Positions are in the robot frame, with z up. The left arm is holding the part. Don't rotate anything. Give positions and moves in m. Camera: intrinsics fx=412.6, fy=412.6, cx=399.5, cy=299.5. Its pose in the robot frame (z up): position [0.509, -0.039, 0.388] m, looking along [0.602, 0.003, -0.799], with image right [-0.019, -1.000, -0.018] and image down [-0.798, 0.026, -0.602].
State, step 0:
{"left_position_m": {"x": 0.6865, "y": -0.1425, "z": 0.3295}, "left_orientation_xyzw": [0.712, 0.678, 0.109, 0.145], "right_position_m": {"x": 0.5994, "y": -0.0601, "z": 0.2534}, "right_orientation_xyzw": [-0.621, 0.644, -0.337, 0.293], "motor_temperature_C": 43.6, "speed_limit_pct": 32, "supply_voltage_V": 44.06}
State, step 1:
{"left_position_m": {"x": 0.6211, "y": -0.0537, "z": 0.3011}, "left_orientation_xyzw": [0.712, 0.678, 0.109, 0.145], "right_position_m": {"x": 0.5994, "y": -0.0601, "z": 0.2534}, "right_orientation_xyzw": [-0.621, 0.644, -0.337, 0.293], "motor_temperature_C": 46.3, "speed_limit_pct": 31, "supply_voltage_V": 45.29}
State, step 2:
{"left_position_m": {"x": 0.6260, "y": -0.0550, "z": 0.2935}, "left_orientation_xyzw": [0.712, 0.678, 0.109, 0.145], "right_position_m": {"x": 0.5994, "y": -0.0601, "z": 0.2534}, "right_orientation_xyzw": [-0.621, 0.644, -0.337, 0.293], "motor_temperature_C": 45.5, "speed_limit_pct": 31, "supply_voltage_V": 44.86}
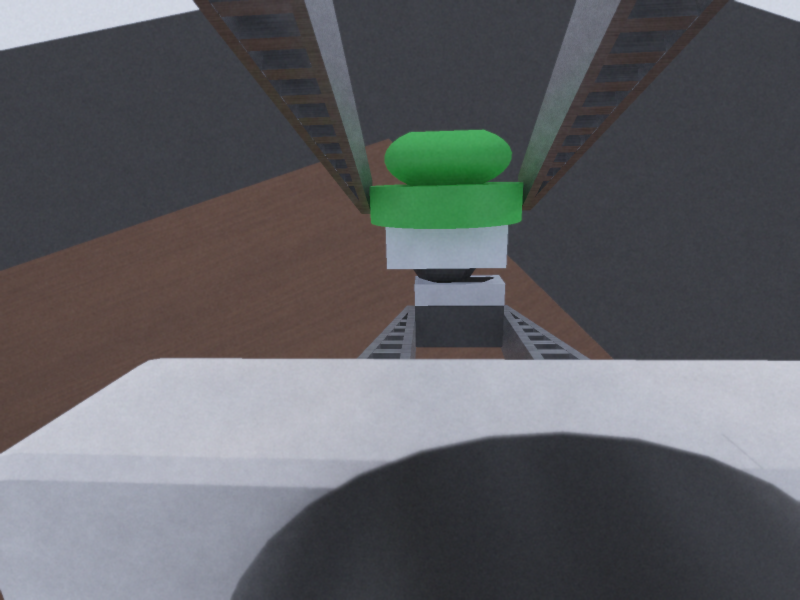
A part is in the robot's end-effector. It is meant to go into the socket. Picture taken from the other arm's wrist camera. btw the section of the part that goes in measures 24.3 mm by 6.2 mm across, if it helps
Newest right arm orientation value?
[-0.621, 0.644, -0.337, 0.293]
